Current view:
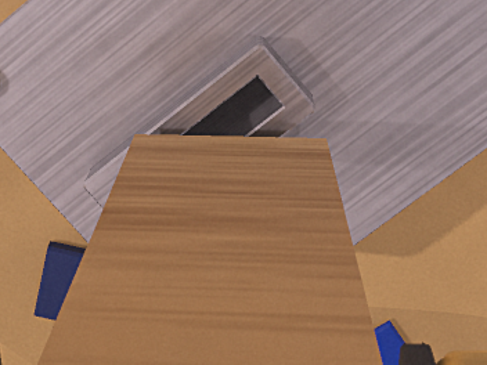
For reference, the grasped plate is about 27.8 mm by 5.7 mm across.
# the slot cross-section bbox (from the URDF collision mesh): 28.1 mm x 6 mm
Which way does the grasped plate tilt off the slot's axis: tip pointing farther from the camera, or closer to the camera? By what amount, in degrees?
1° farther
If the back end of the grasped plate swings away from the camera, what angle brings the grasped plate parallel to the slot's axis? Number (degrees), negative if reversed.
1
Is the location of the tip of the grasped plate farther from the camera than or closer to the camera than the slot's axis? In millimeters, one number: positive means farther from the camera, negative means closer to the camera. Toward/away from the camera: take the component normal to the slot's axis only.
-0.9
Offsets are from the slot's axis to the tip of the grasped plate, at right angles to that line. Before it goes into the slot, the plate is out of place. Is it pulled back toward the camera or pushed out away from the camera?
Pulled back
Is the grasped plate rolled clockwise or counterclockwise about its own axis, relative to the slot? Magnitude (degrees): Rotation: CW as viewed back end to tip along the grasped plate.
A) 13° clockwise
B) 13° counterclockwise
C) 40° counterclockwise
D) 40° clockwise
D
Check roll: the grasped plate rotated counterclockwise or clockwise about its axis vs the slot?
Clockwise
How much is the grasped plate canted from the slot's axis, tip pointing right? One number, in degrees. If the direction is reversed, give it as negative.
1
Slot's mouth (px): (197, 148)
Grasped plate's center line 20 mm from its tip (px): (224, 226)
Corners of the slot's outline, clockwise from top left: (114, 189), (257, 76), (283, 106), (140, 217)
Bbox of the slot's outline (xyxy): [114, 76, 283, 217]
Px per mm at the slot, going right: 6.7
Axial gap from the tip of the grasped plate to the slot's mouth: 2.8 mm
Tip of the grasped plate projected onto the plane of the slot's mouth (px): (230, 146)
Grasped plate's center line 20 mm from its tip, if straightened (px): (226, 228)
